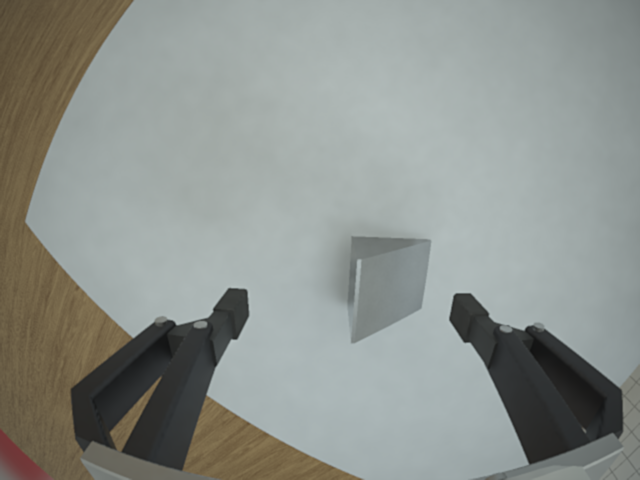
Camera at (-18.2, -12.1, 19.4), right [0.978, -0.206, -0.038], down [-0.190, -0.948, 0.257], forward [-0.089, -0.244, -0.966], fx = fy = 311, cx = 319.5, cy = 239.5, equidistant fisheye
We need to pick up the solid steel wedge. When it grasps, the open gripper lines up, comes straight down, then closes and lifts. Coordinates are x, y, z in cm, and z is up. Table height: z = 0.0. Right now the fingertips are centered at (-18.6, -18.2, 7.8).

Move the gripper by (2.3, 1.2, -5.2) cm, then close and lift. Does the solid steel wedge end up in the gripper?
No.
